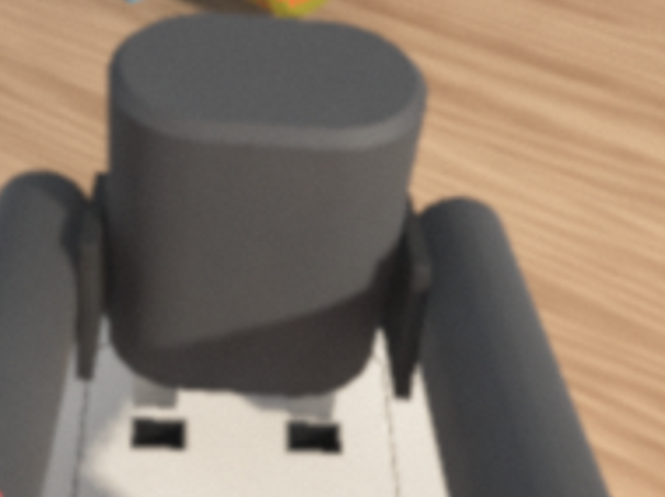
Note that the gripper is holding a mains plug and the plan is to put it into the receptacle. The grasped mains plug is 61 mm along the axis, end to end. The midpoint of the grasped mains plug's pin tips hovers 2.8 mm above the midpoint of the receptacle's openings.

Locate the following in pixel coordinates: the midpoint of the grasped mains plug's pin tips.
[232, 404]
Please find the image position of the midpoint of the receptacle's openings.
[236, 435]
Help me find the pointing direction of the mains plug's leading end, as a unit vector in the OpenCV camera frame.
[-0.05, 0.77, 0.64]
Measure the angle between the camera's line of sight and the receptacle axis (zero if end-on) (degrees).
38
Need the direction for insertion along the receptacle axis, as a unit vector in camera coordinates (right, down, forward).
[0.00, 0.79, 0.61]
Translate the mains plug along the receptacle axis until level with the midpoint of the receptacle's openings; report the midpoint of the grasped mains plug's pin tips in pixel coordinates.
[232, 416]
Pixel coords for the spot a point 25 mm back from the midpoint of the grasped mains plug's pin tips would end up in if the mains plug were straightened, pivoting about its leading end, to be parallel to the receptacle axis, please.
[236, 280]
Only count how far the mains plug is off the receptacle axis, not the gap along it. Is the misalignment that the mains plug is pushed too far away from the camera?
Yes
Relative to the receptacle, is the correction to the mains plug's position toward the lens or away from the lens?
Toward the lens
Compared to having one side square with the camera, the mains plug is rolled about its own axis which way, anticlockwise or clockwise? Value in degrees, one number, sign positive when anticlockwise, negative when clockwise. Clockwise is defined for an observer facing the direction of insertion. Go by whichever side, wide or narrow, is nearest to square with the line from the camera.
4
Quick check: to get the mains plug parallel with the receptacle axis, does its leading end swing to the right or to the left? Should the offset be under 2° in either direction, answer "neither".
right
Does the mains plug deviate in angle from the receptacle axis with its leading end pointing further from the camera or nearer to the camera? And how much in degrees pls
2° further
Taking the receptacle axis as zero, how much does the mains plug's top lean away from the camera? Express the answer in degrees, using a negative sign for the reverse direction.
-2
